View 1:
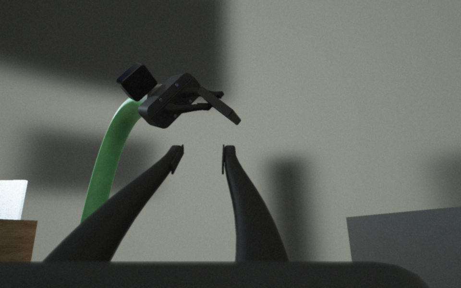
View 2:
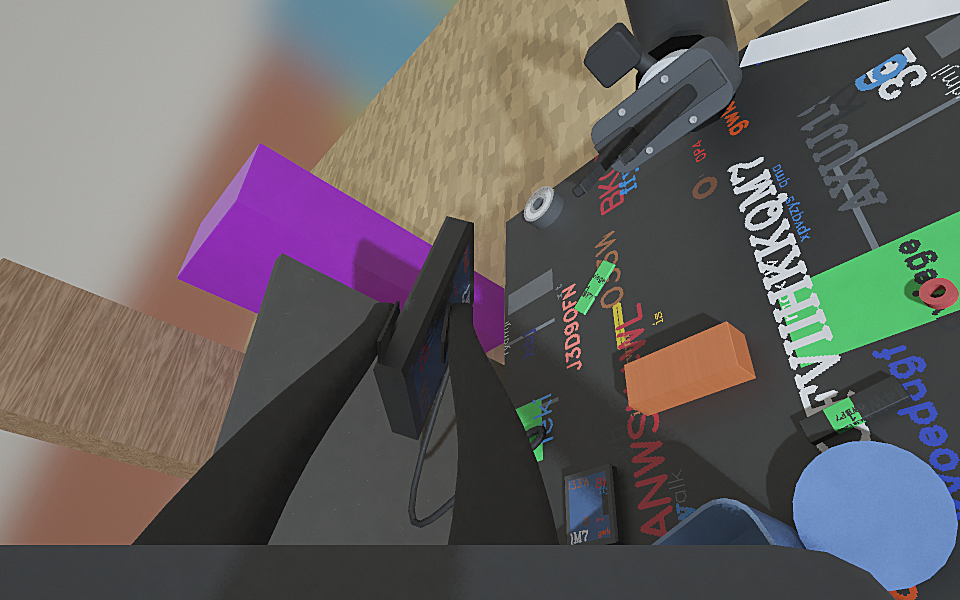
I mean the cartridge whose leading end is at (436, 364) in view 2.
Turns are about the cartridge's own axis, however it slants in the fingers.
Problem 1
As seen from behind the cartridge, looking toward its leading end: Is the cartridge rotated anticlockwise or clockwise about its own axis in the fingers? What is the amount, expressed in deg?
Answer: Clockwise, 18 degrees

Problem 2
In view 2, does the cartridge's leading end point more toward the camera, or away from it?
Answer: Away

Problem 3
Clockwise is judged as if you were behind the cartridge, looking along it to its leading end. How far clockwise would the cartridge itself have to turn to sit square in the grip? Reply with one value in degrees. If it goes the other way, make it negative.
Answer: -18
